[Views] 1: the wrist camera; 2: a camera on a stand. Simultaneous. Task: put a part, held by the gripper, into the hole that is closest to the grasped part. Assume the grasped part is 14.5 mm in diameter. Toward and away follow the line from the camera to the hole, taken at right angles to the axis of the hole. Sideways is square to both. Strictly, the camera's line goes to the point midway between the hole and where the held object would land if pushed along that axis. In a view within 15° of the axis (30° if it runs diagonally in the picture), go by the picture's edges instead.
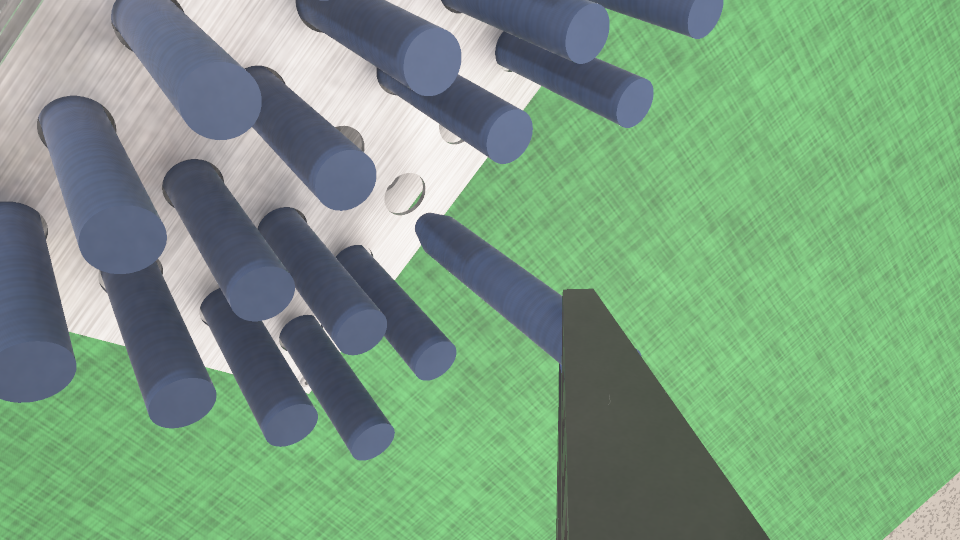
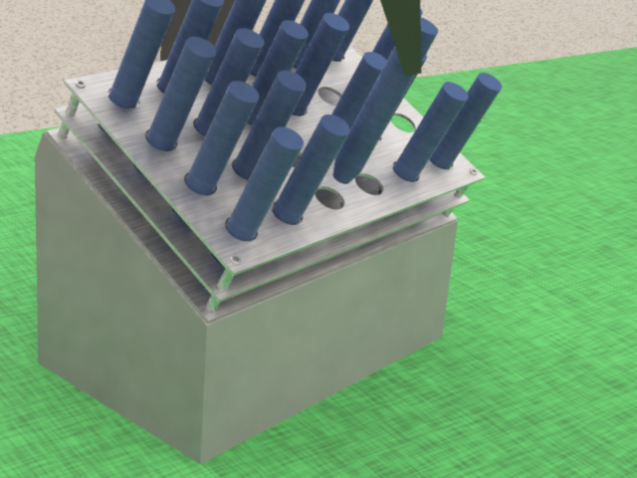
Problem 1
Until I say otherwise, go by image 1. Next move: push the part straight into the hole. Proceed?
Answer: No. Swing the part's back end 3° down in the image and 3° farther from the camera, pivoting on its tip. Move the part 3.1 mm up in the image and 2.1 mm closer to the camera. Then guide it straight in.
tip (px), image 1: [426, 225]
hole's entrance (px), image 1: [405, 194]
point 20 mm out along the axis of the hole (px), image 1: [434, 220]
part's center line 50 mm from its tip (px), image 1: [516, 294]
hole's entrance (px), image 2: [329, 197]
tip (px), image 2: [341, 177]
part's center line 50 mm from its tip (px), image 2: [385, 97]
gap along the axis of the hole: 16.7 mm
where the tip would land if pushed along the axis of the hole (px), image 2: [327, 201]
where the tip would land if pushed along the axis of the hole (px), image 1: [403, 203]
